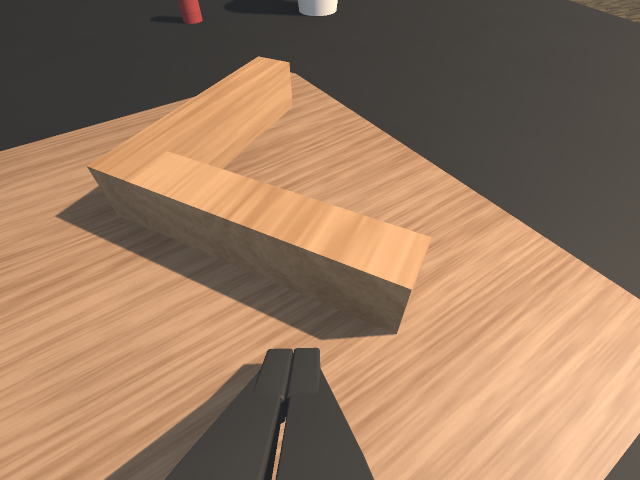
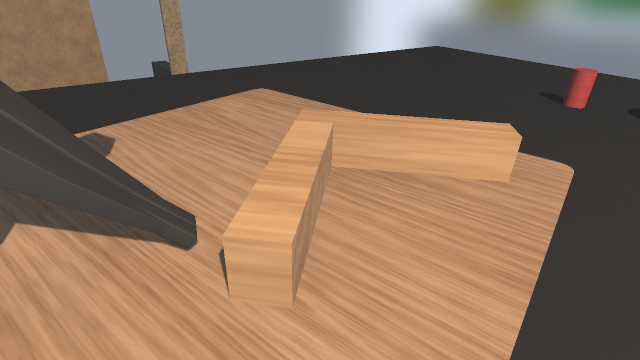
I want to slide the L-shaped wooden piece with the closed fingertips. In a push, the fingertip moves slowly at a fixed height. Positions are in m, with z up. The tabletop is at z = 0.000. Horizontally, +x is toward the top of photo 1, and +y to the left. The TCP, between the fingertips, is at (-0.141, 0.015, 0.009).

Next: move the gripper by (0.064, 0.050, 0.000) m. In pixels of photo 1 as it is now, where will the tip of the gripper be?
(198, 231)

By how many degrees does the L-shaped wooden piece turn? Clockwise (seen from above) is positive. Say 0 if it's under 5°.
0
